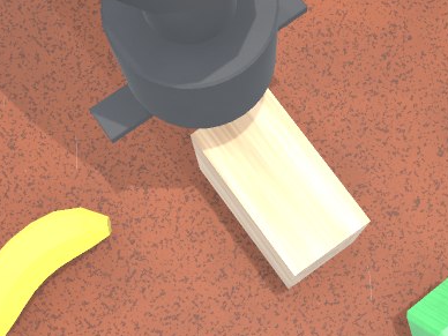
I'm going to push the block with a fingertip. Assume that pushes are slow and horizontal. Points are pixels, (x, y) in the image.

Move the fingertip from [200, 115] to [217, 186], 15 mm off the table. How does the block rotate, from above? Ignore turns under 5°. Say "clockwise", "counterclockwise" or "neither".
counterclockwise
